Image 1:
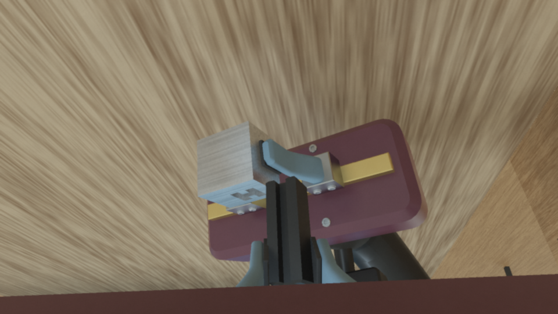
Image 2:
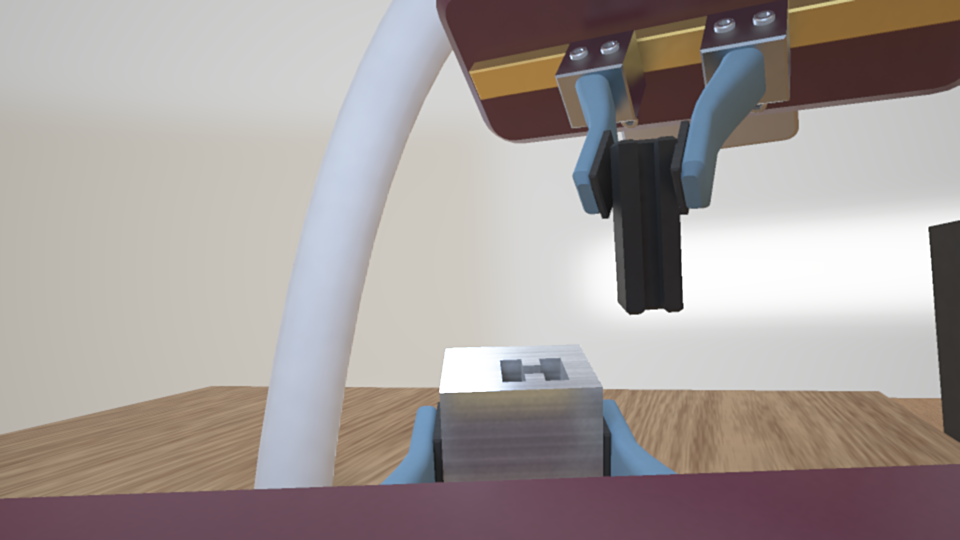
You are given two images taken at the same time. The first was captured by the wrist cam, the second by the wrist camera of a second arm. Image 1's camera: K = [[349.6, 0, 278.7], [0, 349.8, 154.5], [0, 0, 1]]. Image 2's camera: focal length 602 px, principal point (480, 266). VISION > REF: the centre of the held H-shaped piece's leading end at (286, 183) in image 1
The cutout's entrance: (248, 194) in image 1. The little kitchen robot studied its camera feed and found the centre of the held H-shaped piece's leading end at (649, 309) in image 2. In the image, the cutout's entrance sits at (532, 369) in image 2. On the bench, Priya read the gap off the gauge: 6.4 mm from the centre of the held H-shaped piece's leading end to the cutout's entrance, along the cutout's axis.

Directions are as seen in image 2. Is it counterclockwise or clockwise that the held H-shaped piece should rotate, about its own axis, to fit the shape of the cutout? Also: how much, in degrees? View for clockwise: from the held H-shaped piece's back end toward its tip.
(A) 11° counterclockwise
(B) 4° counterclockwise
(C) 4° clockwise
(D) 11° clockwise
B
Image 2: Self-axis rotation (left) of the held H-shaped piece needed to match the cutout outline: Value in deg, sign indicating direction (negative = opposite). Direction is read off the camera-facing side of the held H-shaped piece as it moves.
-4
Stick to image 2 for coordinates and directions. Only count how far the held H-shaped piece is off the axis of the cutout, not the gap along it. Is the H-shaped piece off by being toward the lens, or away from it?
Away from the lens, 21 mm.
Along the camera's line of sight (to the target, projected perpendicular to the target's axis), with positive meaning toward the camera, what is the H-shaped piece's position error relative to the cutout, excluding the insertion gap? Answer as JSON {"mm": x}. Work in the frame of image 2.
{"mm": -21}
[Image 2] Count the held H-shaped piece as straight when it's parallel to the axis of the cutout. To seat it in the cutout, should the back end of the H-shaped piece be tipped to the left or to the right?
right
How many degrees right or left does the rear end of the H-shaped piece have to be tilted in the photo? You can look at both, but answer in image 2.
3° right.
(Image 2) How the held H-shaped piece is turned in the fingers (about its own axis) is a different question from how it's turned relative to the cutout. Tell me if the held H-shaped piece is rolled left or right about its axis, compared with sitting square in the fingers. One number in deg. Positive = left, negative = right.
-25
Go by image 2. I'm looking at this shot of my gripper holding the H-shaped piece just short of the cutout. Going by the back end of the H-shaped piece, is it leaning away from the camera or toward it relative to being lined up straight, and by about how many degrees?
Away from the camera, 3°
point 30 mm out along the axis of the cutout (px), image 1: (254, 265)
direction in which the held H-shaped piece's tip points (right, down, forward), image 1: [-0.04, -0.89, 0.46]
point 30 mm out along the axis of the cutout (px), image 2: (529, 206)
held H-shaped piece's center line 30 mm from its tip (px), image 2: (642, 164)
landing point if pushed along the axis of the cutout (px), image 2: (648, 338)
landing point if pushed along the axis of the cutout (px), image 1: (284, 167)
